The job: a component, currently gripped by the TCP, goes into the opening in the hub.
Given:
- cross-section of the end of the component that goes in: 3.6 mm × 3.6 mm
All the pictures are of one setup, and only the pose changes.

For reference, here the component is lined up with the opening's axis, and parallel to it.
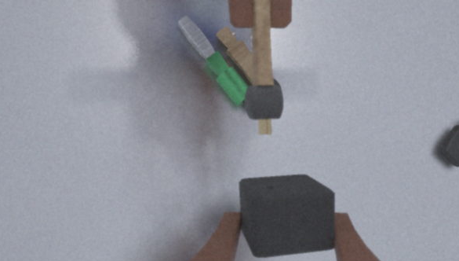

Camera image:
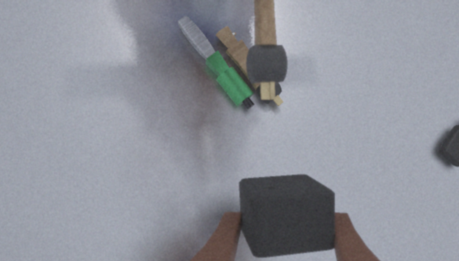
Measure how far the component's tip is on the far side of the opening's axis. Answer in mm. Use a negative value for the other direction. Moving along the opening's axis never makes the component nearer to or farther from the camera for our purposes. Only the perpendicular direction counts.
-5.1
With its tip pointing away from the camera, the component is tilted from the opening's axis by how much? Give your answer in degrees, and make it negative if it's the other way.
0
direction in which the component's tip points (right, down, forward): [0.03, 0.98, 0.21]

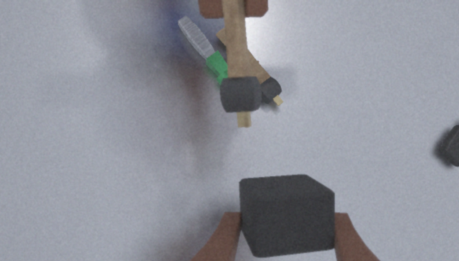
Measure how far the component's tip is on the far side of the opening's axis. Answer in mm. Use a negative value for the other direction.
-1.4
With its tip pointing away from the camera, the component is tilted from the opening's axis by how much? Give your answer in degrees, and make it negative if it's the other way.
2
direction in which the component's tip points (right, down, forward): [0.06, 0.97, 0.24]

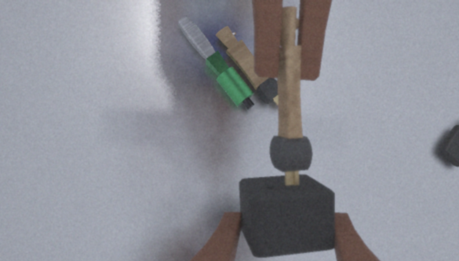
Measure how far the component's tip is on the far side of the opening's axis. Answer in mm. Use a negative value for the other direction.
-4.5
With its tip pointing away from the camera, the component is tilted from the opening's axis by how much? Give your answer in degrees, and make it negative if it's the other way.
1
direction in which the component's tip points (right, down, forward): [0.02, 0.97, 0.22]

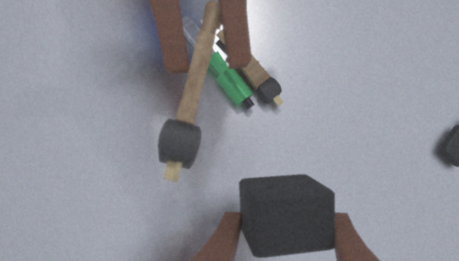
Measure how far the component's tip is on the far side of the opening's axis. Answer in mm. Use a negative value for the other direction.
-19.8
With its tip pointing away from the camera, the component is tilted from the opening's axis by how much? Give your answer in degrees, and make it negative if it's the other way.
-22
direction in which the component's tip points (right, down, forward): [-0.19, 0.96, -0.21]

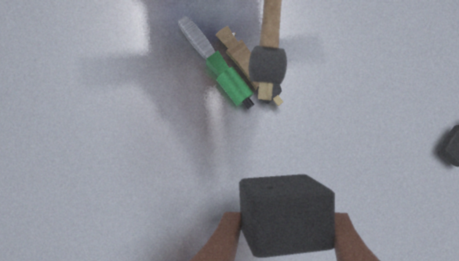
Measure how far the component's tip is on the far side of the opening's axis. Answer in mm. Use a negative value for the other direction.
-1.6
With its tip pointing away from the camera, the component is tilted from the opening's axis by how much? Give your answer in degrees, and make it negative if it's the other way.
1
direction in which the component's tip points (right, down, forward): [-0.10, 0.97, 0.22]
